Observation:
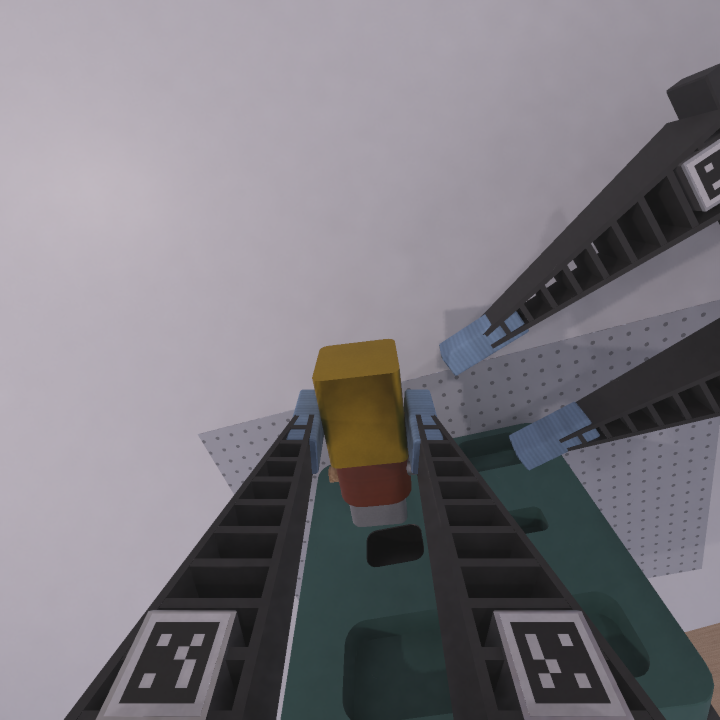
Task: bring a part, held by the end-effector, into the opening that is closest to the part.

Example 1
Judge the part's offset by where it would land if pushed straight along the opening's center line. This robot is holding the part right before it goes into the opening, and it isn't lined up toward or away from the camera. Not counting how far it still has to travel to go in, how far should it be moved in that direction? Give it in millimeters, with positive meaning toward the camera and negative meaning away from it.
-4.6 mm

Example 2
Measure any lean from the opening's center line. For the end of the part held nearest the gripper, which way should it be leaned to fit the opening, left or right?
left
